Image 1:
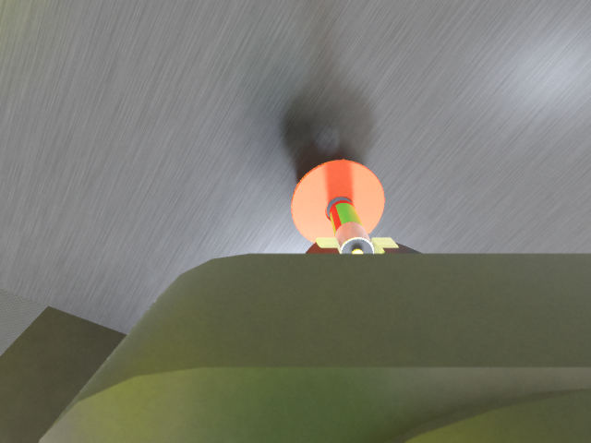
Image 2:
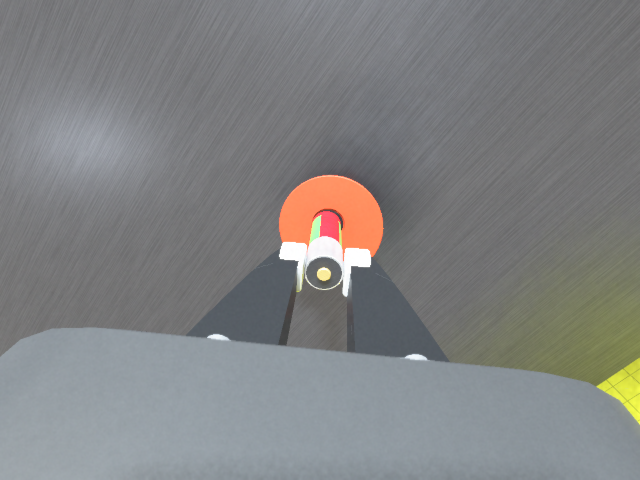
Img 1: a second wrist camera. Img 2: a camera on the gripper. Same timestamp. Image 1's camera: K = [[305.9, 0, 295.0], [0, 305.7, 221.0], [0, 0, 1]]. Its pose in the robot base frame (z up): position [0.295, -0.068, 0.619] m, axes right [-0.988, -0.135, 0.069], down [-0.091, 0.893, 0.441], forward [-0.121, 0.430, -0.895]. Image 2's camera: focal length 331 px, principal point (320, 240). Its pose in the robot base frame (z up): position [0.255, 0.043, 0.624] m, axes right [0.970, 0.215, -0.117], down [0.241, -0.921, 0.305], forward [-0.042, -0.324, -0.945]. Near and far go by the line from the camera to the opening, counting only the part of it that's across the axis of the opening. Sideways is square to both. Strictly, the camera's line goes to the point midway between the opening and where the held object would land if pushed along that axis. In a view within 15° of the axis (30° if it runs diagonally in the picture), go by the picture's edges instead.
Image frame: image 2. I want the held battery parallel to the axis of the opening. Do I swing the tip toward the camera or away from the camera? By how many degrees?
Away, 3°

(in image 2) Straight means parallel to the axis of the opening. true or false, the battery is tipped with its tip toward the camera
true

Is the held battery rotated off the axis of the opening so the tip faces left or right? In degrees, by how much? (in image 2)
Left, 6°
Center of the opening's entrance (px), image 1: (340, 210)
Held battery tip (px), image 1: (342, 212)
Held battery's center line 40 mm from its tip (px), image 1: (353, 243)
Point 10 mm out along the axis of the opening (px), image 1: (343, 217)
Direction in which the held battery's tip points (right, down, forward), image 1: [0.02, -0.37, 0.93]
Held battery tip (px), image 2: (326, 224)
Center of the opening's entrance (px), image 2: (328, 224)
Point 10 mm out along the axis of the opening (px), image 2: (326, 230)
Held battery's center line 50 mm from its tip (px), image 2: (323, 273)
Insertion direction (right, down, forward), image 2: [0.12, -0.30, 0.95]
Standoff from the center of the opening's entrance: 2 mm
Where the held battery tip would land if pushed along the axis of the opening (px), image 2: (326, 223)
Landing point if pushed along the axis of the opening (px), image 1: (341, 210)

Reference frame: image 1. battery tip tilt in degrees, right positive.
2

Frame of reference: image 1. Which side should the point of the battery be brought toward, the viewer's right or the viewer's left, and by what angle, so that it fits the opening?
The viewer's left, 2°
